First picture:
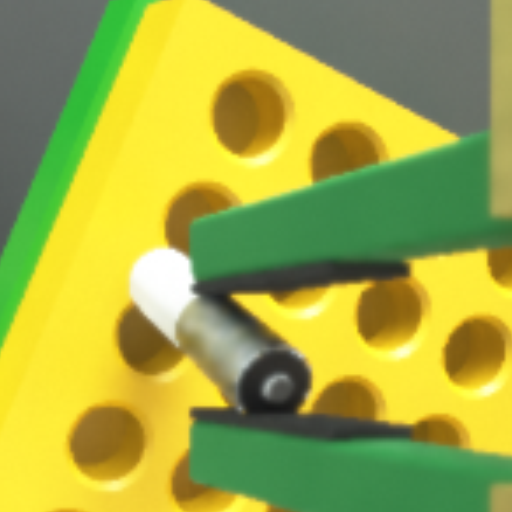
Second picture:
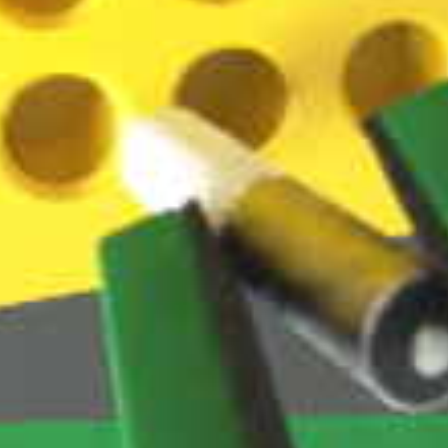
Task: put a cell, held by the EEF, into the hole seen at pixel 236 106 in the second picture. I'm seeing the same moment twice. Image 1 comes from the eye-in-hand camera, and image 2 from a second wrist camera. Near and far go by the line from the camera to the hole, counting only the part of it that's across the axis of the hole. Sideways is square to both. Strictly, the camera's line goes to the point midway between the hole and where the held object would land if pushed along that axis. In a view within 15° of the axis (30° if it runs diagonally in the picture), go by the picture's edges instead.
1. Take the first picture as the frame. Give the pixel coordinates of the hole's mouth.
x=157, y=337
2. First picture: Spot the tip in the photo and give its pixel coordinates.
x=160, y=281
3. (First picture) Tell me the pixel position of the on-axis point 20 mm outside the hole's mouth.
x=203, y=359
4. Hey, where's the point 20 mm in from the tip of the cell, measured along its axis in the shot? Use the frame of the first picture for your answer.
x=205, y=322
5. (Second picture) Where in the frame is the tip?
x=166, y=155
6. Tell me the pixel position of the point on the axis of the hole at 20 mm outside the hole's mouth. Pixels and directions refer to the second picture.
x=309, y=189
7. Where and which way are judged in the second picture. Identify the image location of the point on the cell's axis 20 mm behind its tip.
x=262, y=225
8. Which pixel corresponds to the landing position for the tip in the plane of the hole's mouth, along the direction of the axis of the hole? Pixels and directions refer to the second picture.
x=163, y=151
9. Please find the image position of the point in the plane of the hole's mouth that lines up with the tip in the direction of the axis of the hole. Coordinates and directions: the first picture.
x=158, y=280
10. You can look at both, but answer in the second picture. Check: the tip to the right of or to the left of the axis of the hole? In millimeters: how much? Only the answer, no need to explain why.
left, 8 mm
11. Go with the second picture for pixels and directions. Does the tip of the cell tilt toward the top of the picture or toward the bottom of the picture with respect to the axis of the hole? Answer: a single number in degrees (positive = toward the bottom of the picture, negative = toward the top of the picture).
5.1
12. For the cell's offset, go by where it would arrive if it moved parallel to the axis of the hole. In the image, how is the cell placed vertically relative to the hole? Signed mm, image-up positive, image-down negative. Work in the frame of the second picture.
-5 mm
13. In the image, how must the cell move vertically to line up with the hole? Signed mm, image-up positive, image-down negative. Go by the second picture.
+5 mm
